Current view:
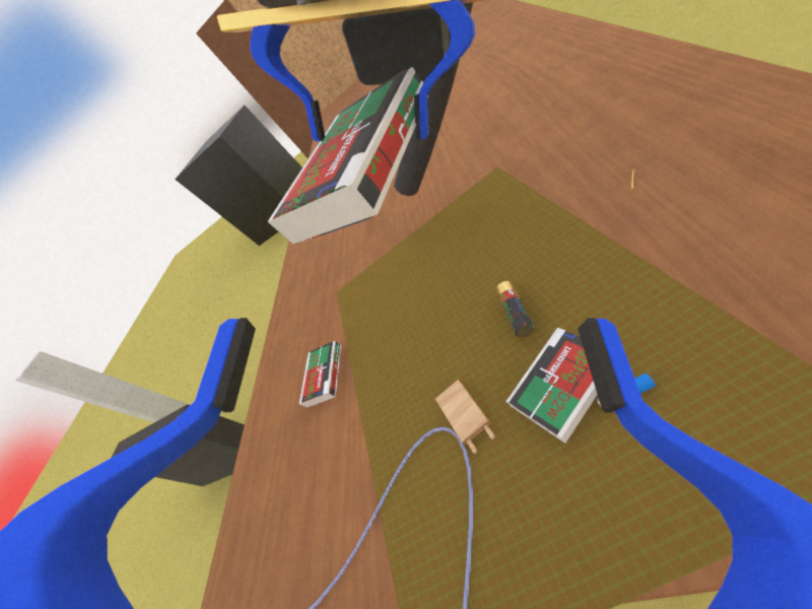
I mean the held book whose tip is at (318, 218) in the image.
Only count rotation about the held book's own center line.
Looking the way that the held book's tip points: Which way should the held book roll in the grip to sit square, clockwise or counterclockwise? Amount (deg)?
25 degrees counterclockwise

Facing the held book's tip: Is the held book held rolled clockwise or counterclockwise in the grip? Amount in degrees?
25 degrees counterclockwise

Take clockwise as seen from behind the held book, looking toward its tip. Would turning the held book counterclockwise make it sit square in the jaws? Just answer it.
yes
